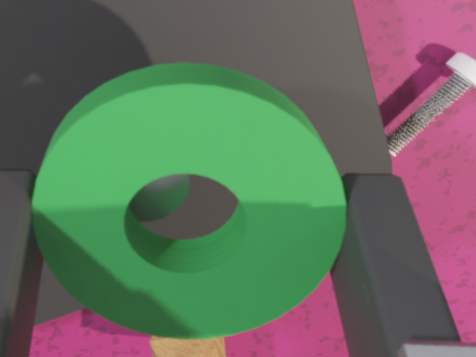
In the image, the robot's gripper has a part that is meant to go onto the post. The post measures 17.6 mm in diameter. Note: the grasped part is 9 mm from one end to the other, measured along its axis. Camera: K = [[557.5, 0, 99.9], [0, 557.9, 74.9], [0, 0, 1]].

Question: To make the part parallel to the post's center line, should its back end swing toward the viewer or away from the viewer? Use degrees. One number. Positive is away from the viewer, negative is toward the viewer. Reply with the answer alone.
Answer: 3
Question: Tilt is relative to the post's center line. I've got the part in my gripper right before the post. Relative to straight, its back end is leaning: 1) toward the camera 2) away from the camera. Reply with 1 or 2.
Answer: 1
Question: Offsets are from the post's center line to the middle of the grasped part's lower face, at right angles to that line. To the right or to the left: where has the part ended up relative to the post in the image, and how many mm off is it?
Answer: To the right, 6.6 mm
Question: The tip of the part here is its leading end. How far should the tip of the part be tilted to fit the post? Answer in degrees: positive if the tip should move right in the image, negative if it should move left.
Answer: -7°
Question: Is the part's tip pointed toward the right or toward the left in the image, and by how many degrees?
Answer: Toward the right, 7°
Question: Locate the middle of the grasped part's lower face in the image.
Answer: [182, 194]
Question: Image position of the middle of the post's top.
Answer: [145, 186]
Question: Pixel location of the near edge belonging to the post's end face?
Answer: [136, 150]
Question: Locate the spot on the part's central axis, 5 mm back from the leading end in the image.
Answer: [183, 210]
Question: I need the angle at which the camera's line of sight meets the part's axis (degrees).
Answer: 35°
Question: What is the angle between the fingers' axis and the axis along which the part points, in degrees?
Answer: 23°
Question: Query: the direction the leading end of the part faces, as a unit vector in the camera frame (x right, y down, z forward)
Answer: [0.09, -0.39, 0.92]
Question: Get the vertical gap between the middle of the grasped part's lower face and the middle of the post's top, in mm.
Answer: 3.8 mm
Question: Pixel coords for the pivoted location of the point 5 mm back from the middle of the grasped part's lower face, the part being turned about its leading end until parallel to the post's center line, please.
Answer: [186, 210]
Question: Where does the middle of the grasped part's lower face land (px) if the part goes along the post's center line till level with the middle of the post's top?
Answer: [178, 182]
